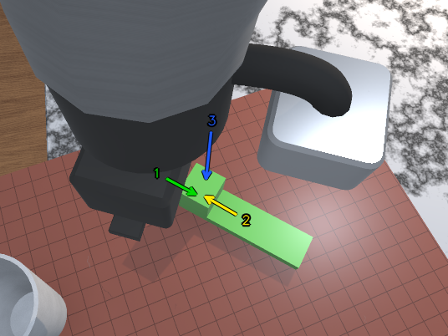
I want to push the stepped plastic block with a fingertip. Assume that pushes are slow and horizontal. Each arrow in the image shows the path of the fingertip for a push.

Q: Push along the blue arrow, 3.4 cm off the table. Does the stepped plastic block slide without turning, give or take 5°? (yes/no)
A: no
